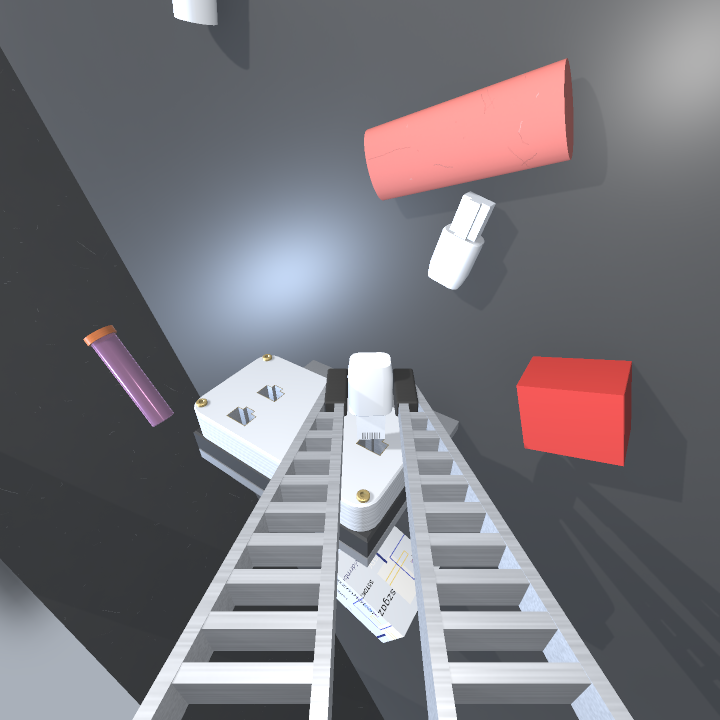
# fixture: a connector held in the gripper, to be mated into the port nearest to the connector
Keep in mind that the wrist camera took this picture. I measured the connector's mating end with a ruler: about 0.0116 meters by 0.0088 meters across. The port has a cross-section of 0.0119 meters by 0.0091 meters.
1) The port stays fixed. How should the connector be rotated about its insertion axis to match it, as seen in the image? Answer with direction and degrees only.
clockwise 34 degrees

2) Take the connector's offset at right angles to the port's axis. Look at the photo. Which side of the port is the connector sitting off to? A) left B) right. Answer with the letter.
A

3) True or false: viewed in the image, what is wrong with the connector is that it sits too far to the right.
False

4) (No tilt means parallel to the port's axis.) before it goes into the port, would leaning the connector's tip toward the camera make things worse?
yes

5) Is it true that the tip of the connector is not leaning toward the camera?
No
